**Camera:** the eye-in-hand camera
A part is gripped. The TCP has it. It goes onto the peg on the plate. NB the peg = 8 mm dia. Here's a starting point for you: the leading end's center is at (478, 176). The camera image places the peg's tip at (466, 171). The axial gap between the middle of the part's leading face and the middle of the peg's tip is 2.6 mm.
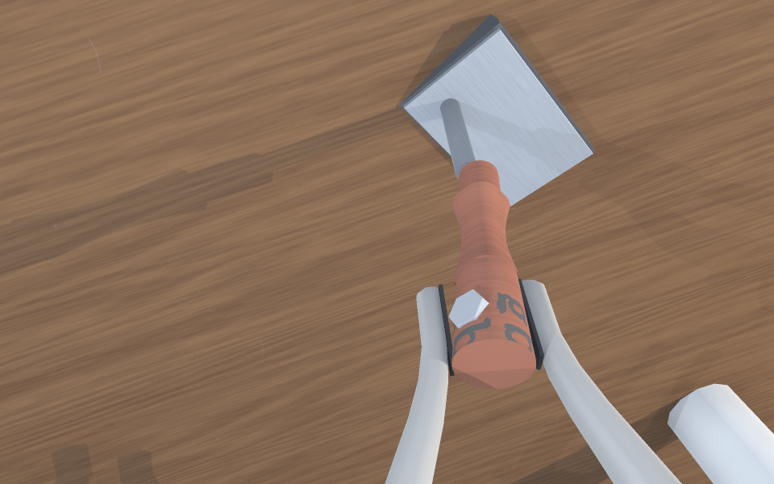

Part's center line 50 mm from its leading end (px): (486, 280)
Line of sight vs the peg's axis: 37°
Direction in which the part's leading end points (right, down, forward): [0.08, -0.66, 0.75]
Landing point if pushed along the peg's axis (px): (477, 172)
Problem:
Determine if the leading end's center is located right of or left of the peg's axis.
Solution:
Right
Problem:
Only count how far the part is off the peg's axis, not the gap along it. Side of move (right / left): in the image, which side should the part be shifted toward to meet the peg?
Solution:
Left
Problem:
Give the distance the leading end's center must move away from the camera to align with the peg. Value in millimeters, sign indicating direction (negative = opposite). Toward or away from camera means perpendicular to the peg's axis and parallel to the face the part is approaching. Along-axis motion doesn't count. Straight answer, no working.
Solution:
-1
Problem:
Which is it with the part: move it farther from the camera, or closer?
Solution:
Move it closer to the camera, 1 mm.
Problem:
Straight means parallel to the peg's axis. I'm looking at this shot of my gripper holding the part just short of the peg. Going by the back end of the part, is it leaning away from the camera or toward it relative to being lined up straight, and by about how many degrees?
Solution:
Toward the camera, 4°
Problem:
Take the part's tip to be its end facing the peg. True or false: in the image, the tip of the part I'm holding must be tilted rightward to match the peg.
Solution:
False
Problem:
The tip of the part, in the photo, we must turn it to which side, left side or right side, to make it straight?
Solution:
left
